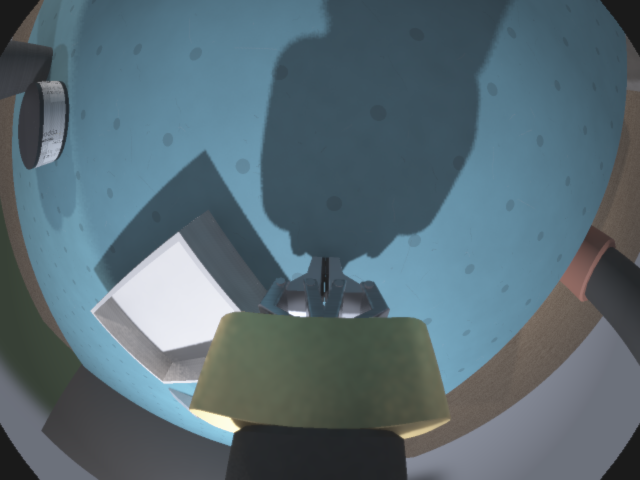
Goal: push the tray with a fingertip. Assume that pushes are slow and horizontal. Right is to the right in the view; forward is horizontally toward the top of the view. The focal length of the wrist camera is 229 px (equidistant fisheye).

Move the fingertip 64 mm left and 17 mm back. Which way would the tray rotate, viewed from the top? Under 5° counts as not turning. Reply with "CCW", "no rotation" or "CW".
no rotation

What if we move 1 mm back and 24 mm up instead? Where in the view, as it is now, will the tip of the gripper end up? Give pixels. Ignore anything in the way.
[324, 298]

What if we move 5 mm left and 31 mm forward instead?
[316, 225]
